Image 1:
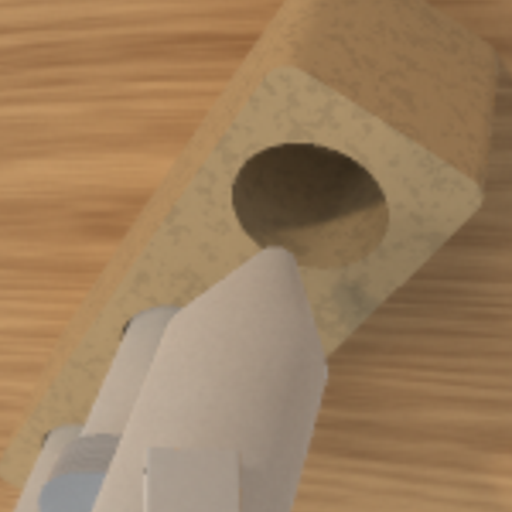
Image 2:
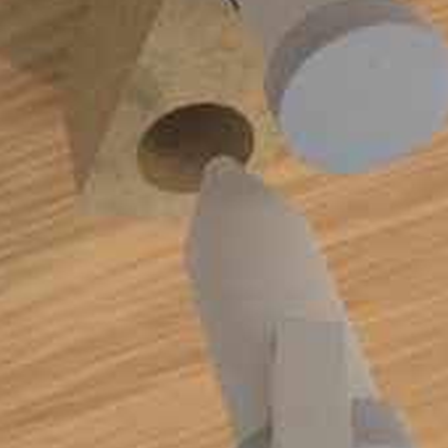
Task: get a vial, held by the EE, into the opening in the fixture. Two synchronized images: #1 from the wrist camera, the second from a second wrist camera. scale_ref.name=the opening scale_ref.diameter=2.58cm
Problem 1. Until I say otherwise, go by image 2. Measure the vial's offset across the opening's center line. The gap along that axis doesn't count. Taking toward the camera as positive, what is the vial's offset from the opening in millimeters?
3.0 mm
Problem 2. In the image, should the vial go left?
Yes
